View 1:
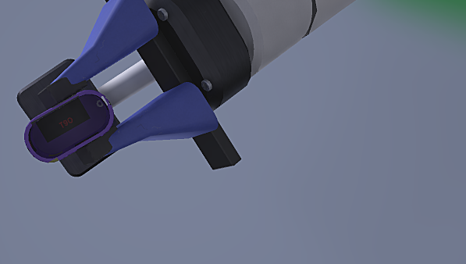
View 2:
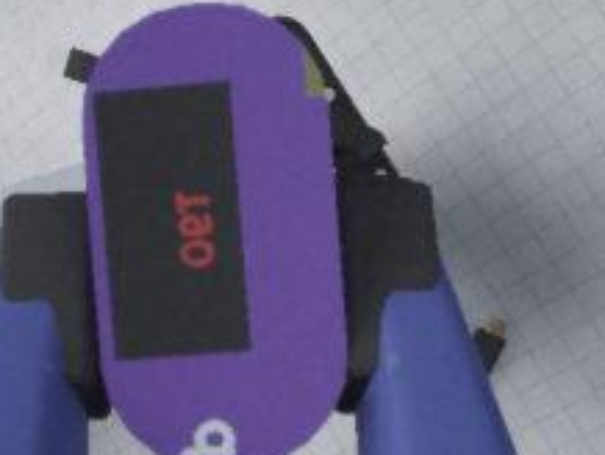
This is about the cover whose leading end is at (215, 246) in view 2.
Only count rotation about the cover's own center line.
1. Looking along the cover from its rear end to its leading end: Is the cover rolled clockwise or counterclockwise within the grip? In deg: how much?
3.1° counterclockwise
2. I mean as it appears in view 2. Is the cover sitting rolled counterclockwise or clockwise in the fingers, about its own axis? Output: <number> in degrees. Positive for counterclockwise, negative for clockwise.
3.1
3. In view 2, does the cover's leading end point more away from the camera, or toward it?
away
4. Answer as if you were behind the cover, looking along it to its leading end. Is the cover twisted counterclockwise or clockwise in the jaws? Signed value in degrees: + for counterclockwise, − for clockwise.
3.1
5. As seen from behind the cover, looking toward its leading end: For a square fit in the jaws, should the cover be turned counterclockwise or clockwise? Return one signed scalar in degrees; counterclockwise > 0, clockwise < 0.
-3.1
